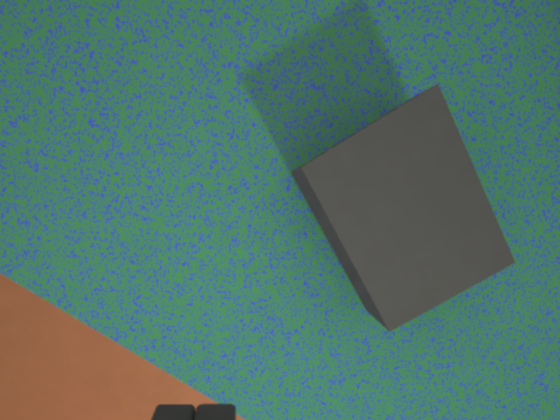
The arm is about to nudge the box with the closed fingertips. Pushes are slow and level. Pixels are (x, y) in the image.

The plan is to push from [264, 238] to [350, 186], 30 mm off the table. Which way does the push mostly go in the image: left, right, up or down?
right

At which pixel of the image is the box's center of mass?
[396, 214]

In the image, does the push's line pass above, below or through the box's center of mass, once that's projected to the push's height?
Above it

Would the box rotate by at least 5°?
Yes
